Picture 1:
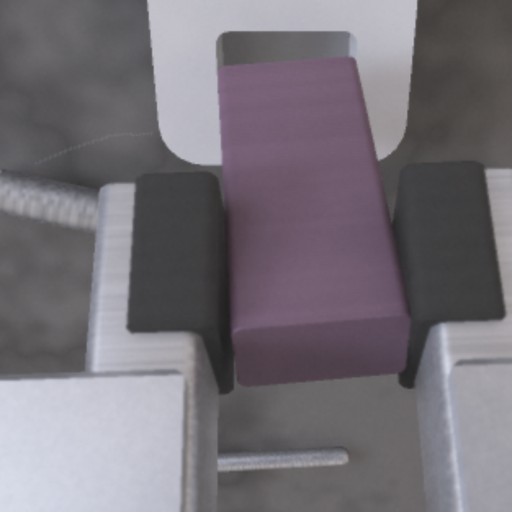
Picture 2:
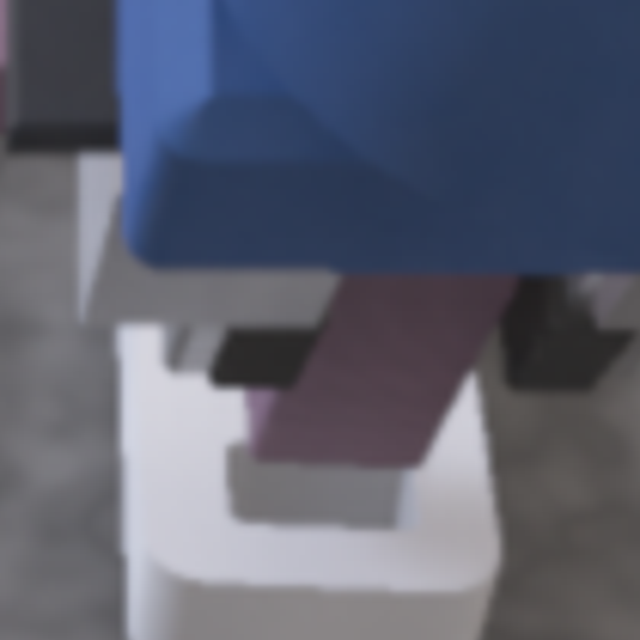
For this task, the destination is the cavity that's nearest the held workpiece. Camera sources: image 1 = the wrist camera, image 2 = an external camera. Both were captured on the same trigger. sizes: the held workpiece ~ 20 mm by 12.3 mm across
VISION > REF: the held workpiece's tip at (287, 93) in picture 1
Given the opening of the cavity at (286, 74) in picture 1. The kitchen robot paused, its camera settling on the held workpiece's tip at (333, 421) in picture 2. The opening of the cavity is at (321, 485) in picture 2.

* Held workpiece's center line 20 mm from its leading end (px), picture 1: (300, 192)
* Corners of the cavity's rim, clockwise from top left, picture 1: (215, 31), (358, 31), (353, 114), (218, 114)
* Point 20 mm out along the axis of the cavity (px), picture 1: (287, 135)
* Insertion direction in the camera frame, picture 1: [0.00, -0.58, 0.82]
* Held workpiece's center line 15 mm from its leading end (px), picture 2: (366, 348)
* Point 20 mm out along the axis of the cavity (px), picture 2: (346, 356)
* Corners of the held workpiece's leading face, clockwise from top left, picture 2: (242, 371), (416, 380), (425, 472), (248, 462)
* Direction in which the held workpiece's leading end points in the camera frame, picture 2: [-0.02, 0.46, 0.89]
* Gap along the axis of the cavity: 9 mm
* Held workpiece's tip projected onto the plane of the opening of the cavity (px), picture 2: (321, 478)
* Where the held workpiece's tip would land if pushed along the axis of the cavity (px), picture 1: (287, 67)
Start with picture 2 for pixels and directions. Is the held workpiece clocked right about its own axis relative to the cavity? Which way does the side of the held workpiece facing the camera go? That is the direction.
Yes
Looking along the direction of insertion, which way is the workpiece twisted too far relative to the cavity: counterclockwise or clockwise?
counterclockwise
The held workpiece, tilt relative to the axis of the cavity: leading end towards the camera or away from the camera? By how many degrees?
13° away
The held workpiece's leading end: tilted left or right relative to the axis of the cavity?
Left
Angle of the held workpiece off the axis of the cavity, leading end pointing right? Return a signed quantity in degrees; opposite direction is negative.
-7
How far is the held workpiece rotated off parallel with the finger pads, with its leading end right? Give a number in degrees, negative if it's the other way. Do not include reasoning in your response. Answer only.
-4
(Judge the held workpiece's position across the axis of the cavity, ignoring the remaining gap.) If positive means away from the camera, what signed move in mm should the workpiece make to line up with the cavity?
-1 mm
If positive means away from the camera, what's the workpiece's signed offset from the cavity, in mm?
+1 mm
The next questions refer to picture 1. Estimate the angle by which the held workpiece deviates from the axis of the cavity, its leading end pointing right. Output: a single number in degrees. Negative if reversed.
-4
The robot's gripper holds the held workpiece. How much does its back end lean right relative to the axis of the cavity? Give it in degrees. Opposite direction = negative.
4
